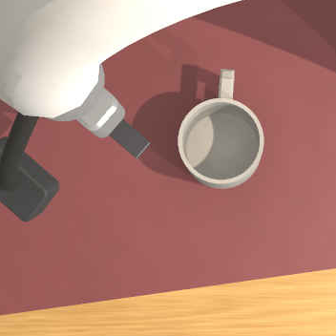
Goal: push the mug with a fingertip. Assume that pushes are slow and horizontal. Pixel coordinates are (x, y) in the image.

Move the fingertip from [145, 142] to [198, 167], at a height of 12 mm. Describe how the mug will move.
It slides, and turns counterclockwise by about 30° (seen from above).
